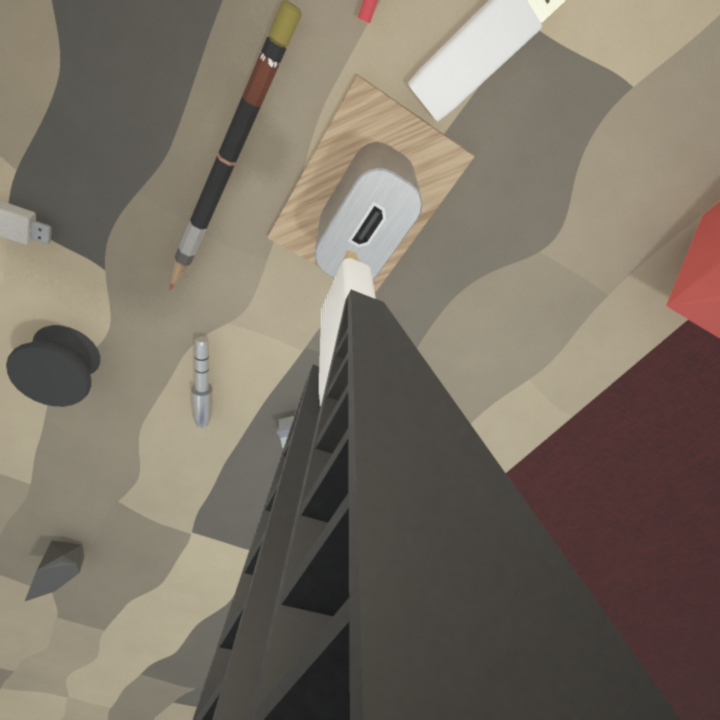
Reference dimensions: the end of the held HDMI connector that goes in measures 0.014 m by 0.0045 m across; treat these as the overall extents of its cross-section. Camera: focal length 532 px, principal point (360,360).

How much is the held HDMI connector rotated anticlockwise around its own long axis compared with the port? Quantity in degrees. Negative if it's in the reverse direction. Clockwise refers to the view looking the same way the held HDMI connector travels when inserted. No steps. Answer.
8
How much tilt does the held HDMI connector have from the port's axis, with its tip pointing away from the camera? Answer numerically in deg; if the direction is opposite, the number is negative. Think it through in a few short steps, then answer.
If it were straight, the held HDMI connector would be seen about 28° from end-on
It's seen about 23° from end-on
Its back end leans 28 - 23 = 5° nearer to the camera, so its tip points further from the camera
Answer: 5
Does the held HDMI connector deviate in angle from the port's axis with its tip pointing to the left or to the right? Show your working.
Tip at (344,275)
10 mm back along its center line: (345,291)
If it were straight, that would be at (343,294)
The difference has a component of 1.9 px to the right
At about 3.99 px/mm, that's 1.9 / 3.99 = 0.5 mm
Its back end leans asin(0.5 / 10) = 3° that way, so its tip points to the left
Answer: left
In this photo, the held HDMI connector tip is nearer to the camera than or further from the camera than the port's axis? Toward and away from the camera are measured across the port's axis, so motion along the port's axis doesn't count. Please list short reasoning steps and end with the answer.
Tip at (344,275), port at (368,226)
Gap along the axis ≈ 43.9 mm
Pushed straight in, it lands at (347,212)
Its miss has a component of 14.0 px nearer to the camera
Scale that way ≈ 2.86 px/mm
Offset = 14.0 / 2.86 = 4.9 mm
Answer: nearer
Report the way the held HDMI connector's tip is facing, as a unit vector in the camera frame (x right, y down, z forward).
[-0.05, -0.54, 0.84]
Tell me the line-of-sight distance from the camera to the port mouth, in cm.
18.5 cm
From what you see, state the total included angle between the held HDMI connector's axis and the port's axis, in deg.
5°
